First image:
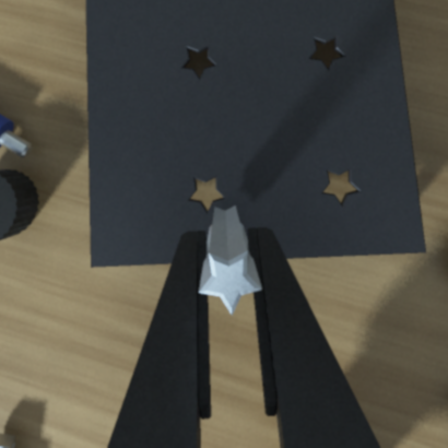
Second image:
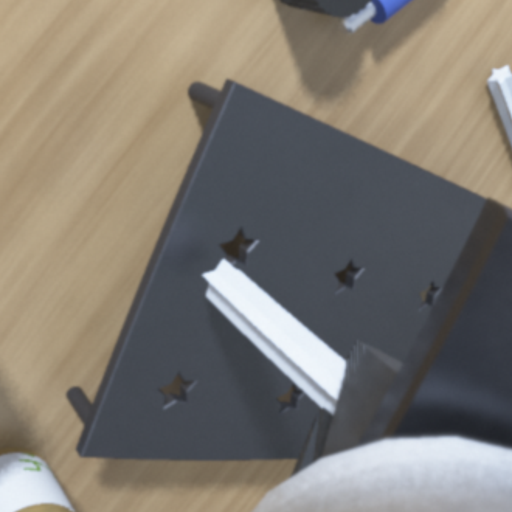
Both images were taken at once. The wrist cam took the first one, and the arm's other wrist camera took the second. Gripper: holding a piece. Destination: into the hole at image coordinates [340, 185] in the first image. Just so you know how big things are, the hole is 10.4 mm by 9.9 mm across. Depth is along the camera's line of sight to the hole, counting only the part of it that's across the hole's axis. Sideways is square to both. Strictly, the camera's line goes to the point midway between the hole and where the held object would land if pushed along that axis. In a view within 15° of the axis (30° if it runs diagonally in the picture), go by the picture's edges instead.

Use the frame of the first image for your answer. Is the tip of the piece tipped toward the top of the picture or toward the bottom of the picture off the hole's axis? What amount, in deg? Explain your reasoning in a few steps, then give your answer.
Tip at (225, 220)
50 mm back along its center line: (227, 251)
If it were straight, that would be at (216, 251)
The difference has a component of 0.0 px toward the top of the picture
At about 5.4 px/mm, that's 0.0 / 5.4 = 0.0 mm
Its rear end leans asin(0.0 / 50) = 0° that way
Answer: 0 deg

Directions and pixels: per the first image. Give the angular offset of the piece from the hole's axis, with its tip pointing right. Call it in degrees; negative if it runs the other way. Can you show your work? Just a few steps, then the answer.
Tip at (225, 220)
50 mm back along its center line: (227, 251)
If it were straight, that would be at (216, 251)
The difference has a component of 11.6 px right
At about 5.14 px/mm, that's 11.6 / 5.14 = 2.3 mm
Its rear end leans asin(2.3 / 50) = 3° that way, so its tip points left
Answer: -3

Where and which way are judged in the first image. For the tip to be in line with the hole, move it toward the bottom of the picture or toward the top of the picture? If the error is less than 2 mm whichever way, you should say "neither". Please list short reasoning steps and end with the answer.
Tip at (225, 220), hole at (340, 185)
Gap along the axis ≈ 6.5 mm
Pushed straight in, it lands at (226, 217)
Its miss has a component of 33.0 px toward the bottom of the picture
Scale that way ≈ 3.49 px/mm
Offset = 33.0 / 3.49 = 9.5 mm
Answer: Up

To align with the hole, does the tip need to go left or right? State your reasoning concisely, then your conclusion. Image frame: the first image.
Tip at (225, 220), hole at (340, 185)
Gap along the axis ≈ 6.5 mm
Pushed straight in, it lands at (226, 217)
Its miss has a component of 114.6 px left
Scale that way ≈ 3.41 px/mm
Offset = 114.6 / 3.41 = 33.6 mm
Answer: Right

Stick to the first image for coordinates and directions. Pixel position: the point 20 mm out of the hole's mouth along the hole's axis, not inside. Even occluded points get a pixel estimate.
(353, 190)

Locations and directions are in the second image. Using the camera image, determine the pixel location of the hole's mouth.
(177, 391)

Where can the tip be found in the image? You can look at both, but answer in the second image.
(218, 277)

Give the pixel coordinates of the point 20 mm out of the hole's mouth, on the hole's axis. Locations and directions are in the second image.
(218, 436)

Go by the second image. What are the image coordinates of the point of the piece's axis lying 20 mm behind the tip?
(267, 322)

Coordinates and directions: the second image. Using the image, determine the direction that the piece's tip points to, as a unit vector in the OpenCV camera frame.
[-0.59, -0.33, 0.74]

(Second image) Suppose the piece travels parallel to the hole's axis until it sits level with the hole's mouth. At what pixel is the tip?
(204, 265)

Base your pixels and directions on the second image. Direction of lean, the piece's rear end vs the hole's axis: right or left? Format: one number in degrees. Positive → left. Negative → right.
2

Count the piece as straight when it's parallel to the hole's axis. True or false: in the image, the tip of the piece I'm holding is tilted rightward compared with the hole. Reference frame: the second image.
True
